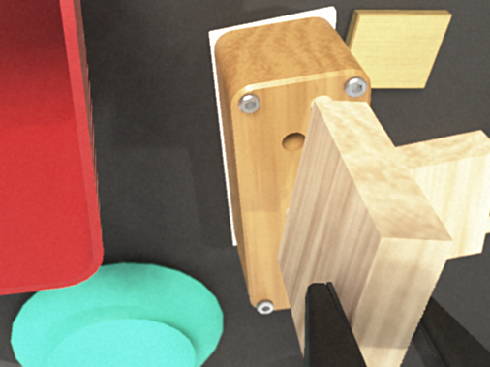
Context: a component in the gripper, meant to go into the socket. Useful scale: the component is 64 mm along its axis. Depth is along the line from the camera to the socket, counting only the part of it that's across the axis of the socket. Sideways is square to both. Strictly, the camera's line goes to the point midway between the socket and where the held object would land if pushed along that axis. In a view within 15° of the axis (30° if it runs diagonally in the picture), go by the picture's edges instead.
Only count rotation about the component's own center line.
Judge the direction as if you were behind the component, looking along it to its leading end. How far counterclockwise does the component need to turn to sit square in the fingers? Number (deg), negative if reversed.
2

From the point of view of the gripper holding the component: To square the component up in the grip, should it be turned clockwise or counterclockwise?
Counterclockwise
